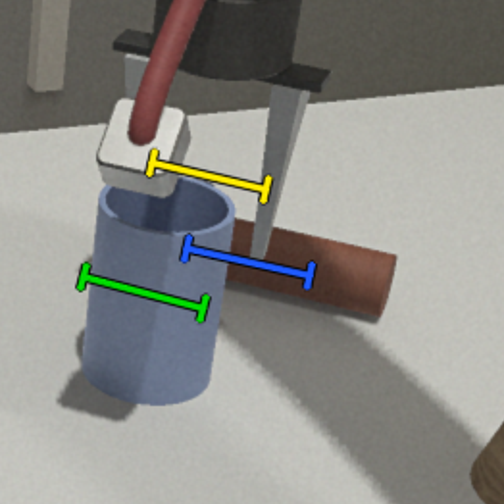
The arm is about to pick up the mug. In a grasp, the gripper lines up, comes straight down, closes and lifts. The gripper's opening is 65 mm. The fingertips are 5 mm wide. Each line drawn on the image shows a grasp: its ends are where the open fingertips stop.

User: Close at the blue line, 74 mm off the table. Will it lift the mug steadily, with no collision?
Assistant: Yes.
